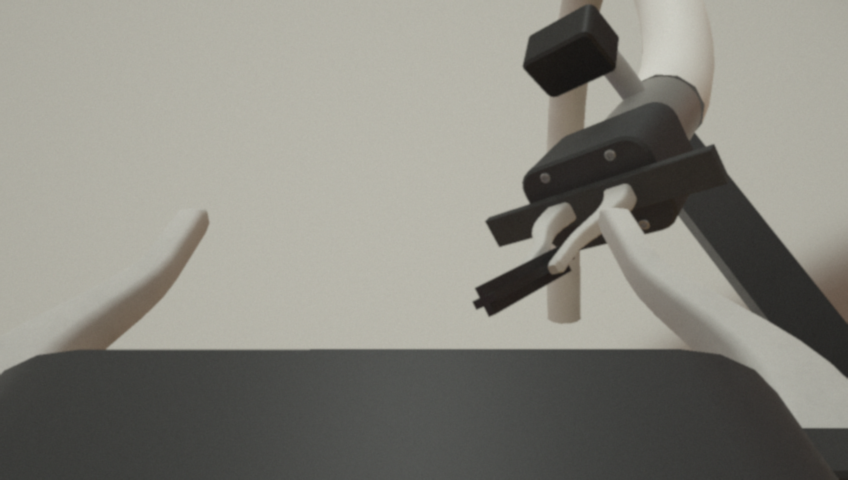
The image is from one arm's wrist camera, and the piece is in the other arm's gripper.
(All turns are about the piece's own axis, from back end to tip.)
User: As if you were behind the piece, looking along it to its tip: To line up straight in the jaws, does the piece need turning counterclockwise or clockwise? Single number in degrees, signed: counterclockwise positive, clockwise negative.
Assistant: 10
